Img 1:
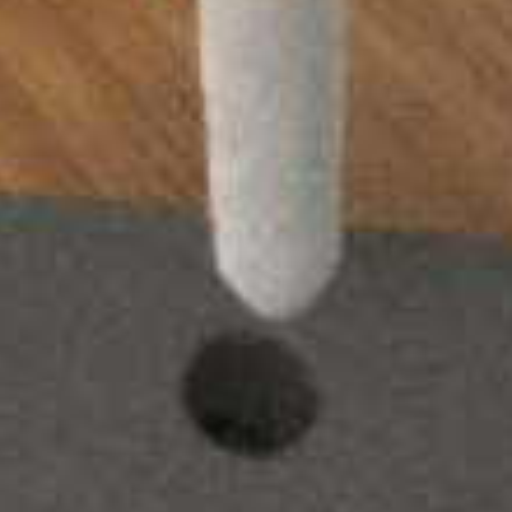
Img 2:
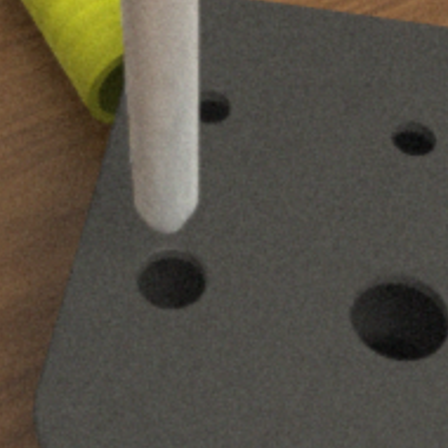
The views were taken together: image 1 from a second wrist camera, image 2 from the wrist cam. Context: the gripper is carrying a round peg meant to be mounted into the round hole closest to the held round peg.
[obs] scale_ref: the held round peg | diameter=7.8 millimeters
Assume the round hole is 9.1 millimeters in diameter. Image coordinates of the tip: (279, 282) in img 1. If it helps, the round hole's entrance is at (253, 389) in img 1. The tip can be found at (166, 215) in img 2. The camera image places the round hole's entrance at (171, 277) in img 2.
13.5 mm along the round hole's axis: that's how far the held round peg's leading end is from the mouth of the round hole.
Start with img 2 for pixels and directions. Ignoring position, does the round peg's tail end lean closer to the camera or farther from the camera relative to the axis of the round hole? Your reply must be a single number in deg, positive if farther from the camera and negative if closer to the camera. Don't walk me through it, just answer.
-8
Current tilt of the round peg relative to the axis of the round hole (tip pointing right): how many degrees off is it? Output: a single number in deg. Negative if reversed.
1
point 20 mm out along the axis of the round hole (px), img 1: (294, 245)
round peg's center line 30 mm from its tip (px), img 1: (270, 20)
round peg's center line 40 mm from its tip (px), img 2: (160, 28)
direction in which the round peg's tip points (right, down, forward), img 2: [0.01, 0.63, 0.78]
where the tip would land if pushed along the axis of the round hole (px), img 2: (165, 277)
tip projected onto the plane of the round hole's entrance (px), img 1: (252, 377)
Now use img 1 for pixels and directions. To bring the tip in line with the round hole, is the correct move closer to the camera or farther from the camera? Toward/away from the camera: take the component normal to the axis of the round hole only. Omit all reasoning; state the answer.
closer
